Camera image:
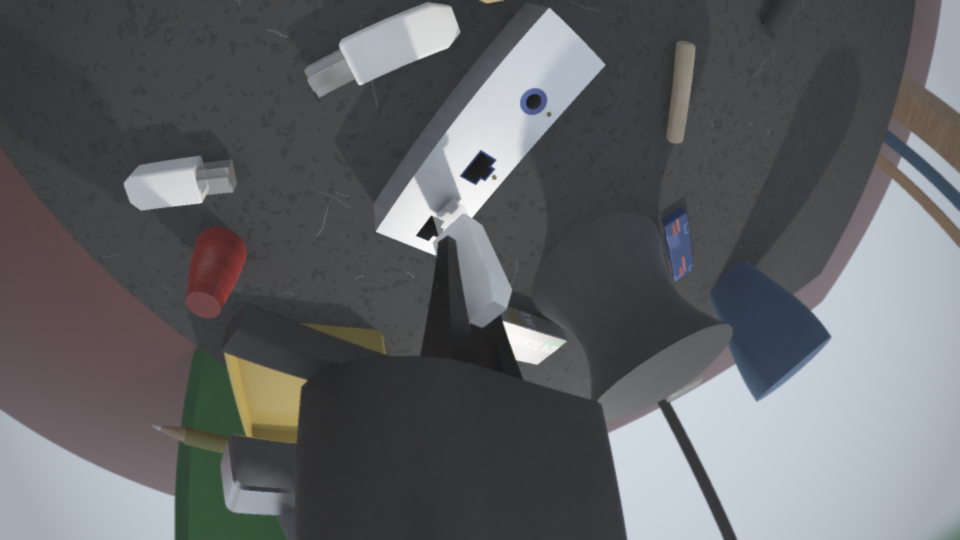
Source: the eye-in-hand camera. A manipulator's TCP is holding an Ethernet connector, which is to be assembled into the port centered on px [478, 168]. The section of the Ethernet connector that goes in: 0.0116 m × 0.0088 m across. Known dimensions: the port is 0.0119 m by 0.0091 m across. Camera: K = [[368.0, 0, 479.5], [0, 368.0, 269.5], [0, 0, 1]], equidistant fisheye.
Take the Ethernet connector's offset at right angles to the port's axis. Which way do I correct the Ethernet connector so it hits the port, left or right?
right

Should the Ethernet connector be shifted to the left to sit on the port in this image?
No

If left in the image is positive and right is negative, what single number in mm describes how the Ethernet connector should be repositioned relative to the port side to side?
-17.3 mm

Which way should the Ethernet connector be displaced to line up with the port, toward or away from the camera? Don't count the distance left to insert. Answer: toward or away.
toward

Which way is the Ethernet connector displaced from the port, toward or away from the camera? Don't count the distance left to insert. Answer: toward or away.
away

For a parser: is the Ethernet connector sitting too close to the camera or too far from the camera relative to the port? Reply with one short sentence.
It is too far from the camera.

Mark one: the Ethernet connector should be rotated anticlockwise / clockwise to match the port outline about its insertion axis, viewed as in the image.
anticlockwise

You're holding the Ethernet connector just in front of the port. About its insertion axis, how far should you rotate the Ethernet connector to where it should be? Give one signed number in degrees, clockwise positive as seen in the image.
-9°
